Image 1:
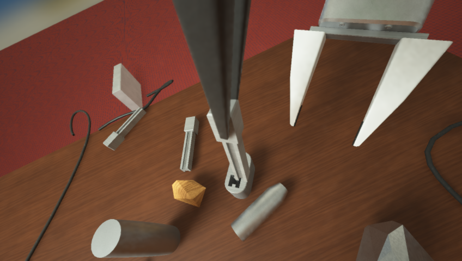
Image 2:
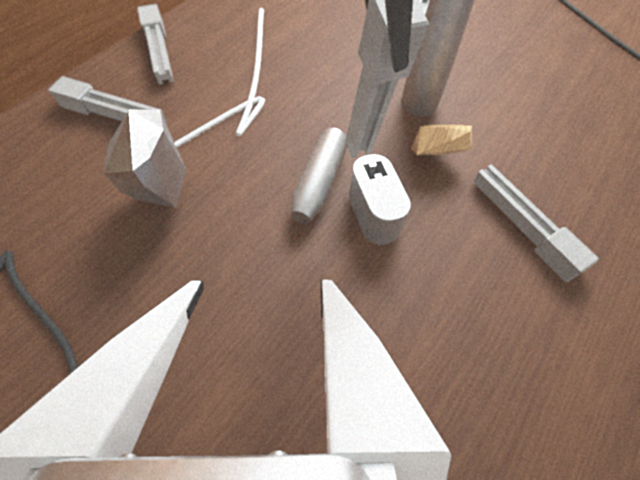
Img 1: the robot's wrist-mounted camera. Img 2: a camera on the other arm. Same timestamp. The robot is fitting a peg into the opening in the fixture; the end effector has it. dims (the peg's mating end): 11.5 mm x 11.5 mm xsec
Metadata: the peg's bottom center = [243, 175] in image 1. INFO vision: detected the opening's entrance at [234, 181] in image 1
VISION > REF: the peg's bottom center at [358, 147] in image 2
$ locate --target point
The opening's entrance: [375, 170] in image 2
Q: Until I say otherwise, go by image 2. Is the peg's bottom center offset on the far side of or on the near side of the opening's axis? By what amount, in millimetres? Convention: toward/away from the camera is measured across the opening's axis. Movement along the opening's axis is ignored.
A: near side, 7.8 mm
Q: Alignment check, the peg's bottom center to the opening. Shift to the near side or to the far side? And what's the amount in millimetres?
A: far side, 7.8 mm
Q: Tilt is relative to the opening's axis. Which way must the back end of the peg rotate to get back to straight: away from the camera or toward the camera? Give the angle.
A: Away from the camera, 10°
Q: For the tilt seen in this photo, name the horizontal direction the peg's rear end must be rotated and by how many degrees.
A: Left, 5°
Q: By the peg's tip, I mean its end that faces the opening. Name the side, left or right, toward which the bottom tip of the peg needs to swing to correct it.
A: right
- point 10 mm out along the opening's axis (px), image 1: [232, 178]
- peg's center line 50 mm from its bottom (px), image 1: [233, 144]
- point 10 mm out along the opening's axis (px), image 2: [377, 159]
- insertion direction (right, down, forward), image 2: [-0.02, 0.48, 0.88]
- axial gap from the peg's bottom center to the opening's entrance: 26.0 mm
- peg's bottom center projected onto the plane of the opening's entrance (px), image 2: [353, 176]
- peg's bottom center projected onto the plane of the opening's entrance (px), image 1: [247, 183]
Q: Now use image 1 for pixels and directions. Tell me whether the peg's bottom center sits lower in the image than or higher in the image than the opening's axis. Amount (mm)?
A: lower, 3.2 mm
